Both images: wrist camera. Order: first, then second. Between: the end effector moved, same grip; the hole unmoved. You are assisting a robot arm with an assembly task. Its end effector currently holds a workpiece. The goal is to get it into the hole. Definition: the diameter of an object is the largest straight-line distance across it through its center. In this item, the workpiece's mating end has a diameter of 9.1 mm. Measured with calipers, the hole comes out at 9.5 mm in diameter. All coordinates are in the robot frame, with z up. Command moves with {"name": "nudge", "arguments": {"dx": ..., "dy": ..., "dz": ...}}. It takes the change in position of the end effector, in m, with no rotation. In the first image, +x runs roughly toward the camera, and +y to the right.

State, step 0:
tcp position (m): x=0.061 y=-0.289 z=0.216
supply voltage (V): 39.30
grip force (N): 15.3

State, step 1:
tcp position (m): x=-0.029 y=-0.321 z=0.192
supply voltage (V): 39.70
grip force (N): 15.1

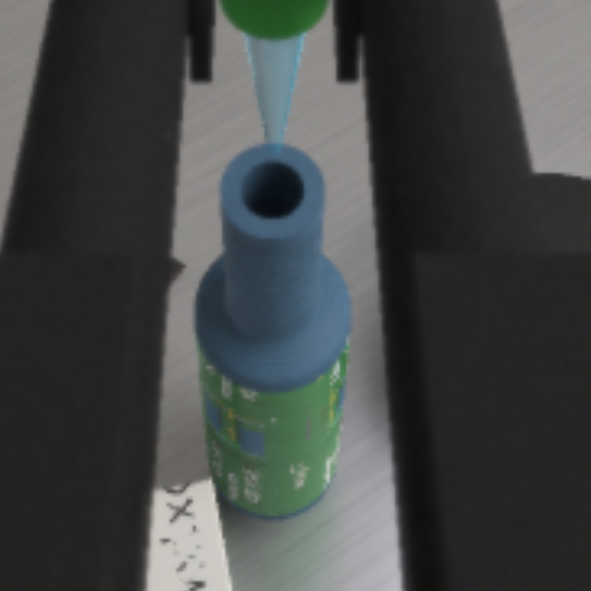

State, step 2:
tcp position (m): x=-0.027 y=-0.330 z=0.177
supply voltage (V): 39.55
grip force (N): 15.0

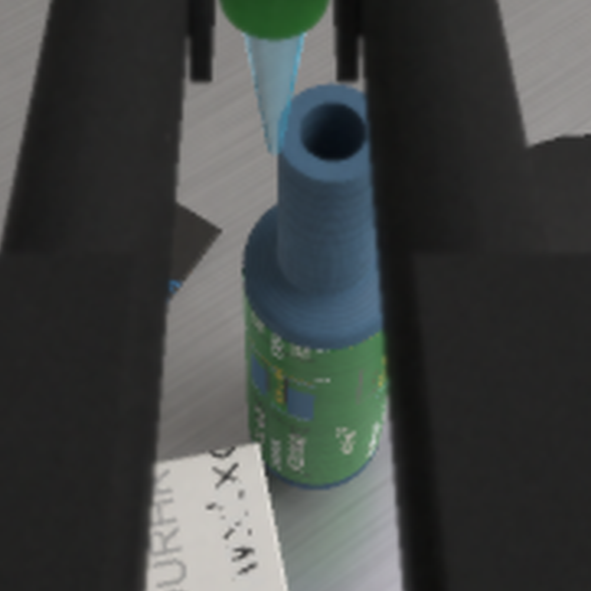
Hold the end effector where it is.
{"name": "nudge", "arguments": {"dx": 0.000, "dy": 0.000, "dz": 0.000}}
